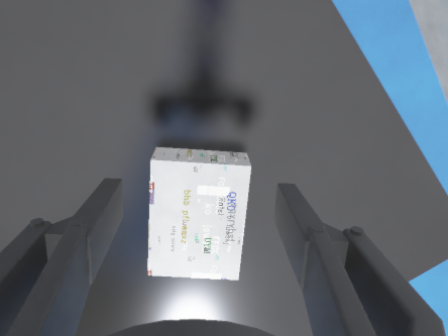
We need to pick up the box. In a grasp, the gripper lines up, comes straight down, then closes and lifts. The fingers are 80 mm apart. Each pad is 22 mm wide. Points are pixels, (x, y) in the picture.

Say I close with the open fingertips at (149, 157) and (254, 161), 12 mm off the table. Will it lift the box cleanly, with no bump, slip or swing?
Yes
